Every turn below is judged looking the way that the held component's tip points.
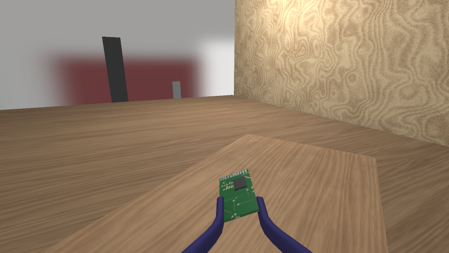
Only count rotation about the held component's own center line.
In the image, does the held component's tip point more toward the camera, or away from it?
away
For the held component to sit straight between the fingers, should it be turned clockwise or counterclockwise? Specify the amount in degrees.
21° clockwise
